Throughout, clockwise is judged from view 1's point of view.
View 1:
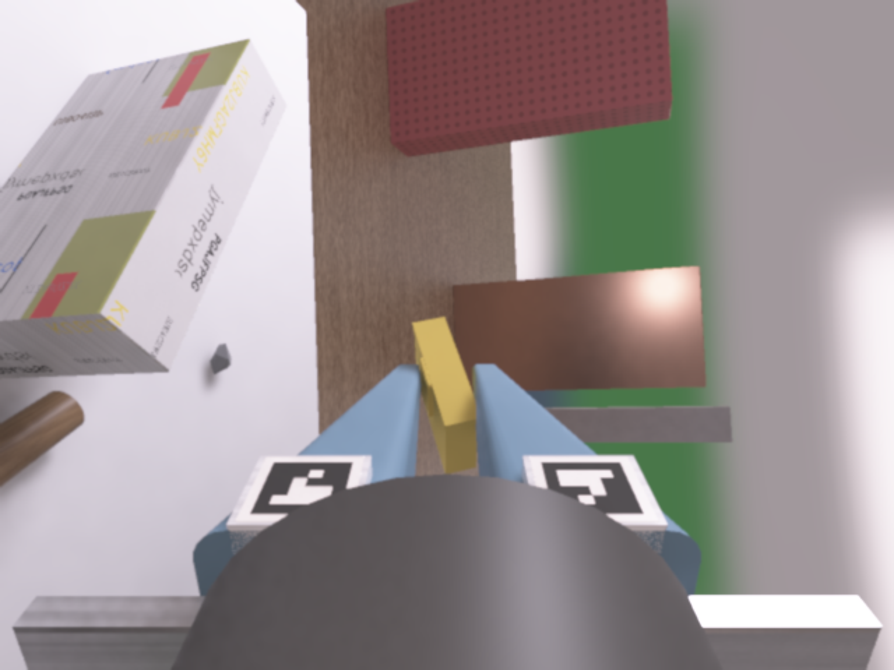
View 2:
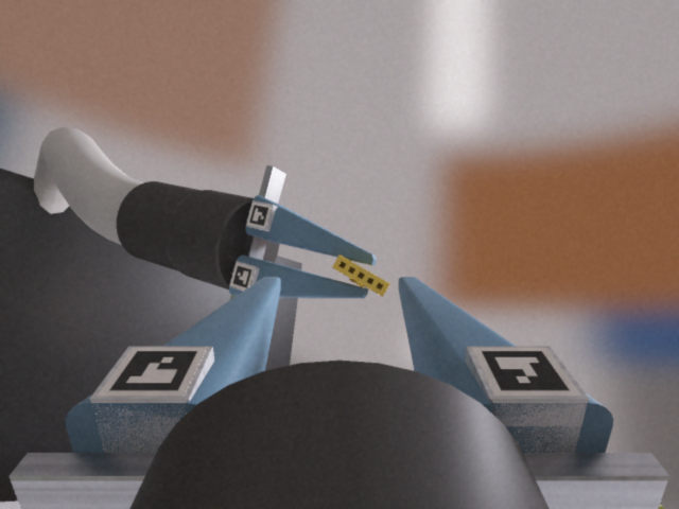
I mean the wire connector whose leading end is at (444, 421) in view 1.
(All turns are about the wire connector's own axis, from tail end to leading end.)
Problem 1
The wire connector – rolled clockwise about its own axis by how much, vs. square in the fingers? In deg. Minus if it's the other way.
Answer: -15.0
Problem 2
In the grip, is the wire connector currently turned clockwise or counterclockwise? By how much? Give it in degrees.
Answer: counterclockwise, 15.0°
